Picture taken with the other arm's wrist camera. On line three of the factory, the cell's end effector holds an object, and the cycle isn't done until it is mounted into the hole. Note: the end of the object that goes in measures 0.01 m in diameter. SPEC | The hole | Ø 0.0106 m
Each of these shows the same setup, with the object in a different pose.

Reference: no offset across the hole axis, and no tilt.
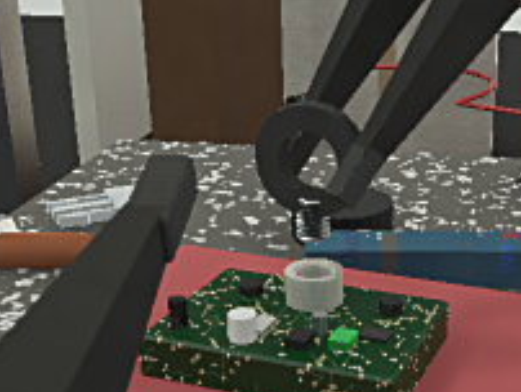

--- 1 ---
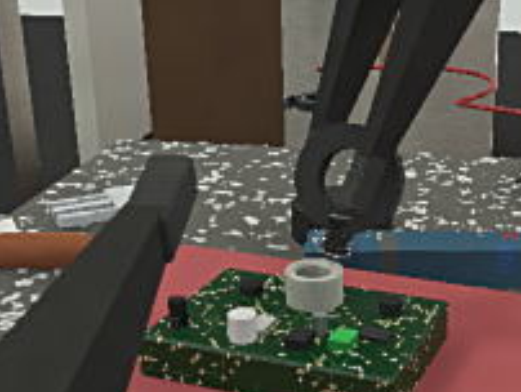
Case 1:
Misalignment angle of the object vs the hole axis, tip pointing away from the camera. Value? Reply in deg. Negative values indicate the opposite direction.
-13
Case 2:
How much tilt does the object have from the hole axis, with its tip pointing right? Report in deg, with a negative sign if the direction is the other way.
-13
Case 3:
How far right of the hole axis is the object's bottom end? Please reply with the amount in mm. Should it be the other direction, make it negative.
5.8
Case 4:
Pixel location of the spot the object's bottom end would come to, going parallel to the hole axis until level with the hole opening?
(333, 264)

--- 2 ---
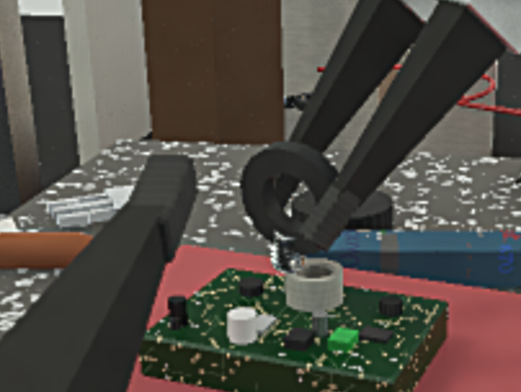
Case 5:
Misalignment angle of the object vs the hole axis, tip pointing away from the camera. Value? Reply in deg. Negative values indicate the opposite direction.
13
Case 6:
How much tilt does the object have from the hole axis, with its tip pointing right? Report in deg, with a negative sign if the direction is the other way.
-7
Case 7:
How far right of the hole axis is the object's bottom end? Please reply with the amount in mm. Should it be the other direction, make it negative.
-7.9
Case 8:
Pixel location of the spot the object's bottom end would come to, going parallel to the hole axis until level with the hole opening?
(287, 268)

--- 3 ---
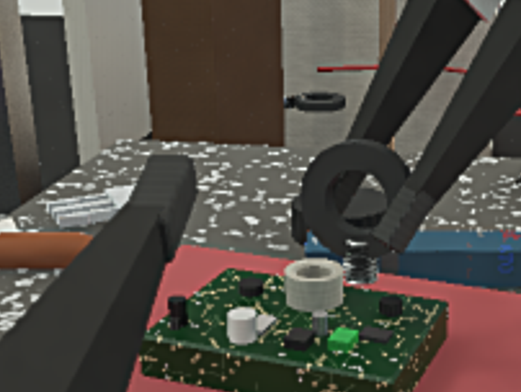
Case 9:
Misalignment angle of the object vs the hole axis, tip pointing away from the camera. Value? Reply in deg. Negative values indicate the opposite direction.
-6
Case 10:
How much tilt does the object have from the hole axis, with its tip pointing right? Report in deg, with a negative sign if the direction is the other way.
1
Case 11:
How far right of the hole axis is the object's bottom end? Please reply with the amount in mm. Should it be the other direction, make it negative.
13.4
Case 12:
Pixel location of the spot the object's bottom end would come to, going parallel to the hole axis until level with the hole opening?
(360, 292)

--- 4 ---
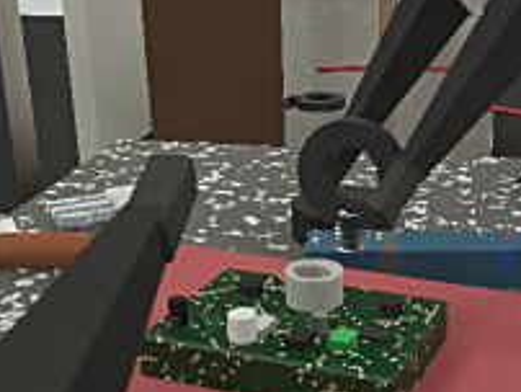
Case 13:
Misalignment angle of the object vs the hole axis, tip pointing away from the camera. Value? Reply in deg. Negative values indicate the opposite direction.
0
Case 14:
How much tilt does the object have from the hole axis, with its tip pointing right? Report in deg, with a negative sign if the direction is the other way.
-2
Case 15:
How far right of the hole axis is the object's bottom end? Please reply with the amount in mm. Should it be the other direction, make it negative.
10.8
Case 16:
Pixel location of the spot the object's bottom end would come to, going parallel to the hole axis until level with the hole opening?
(350, 260)

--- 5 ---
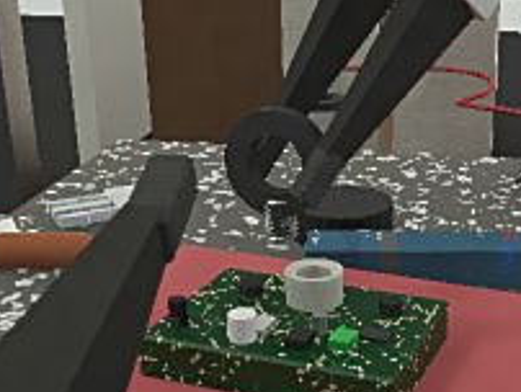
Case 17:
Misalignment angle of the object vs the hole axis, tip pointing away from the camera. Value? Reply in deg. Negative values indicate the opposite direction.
-2
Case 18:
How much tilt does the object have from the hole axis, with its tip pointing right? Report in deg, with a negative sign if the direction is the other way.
1
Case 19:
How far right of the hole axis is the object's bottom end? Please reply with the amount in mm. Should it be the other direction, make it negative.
-9.5
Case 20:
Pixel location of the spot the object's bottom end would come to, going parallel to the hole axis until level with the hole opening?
(282, 253)

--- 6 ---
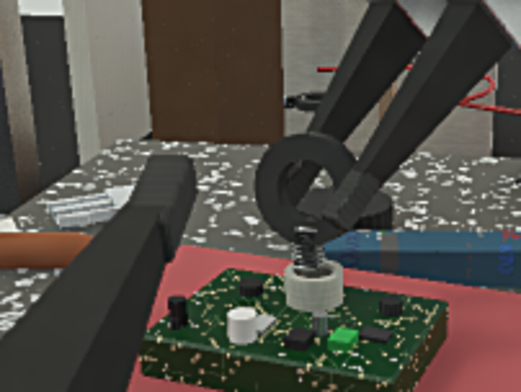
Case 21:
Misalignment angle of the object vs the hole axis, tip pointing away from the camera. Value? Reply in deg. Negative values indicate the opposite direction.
-8
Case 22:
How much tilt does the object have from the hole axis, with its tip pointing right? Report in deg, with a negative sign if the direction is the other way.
-2
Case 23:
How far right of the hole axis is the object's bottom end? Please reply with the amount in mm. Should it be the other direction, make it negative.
-1.6
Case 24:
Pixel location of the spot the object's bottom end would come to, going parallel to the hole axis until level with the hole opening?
(308, 268)

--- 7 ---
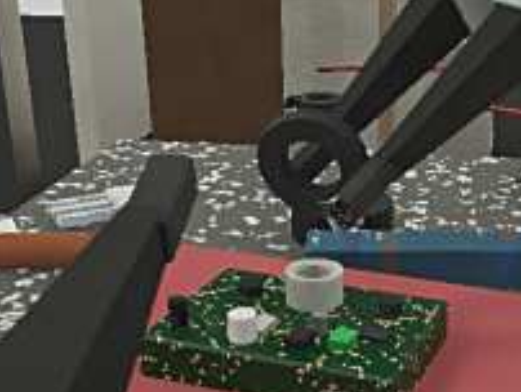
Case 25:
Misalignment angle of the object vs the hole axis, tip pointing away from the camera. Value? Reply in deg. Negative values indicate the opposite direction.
7
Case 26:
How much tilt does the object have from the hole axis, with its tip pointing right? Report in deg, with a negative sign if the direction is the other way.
27
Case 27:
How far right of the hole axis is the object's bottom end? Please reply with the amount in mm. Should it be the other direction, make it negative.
10.9
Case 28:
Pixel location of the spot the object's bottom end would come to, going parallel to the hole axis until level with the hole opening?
(350, 259)
